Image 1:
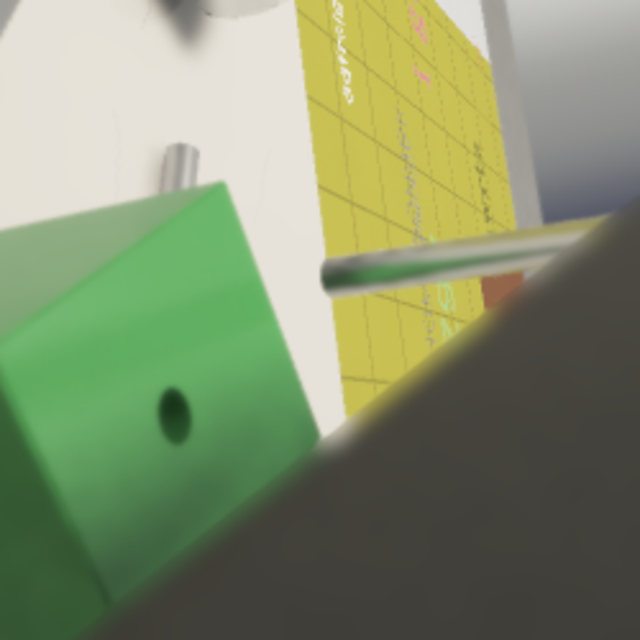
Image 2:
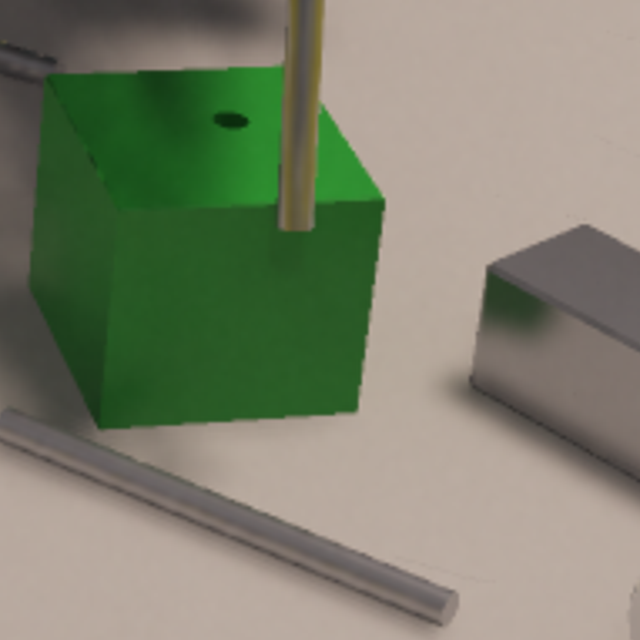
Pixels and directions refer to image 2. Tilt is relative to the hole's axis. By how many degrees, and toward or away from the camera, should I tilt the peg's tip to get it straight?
10 degrees, away from the camera.
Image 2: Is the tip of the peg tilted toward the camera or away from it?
toward
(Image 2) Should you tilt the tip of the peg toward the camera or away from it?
away
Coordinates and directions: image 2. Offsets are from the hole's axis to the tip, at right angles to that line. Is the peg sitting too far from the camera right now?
No
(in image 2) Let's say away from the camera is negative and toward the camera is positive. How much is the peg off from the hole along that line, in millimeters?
+34.7 mm
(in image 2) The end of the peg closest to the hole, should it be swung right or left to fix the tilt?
It should be swung left.
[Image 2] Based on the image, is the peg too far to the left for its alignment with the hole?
No
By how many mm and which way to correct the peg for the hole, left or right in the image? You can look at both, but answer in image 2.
10.5 mm left
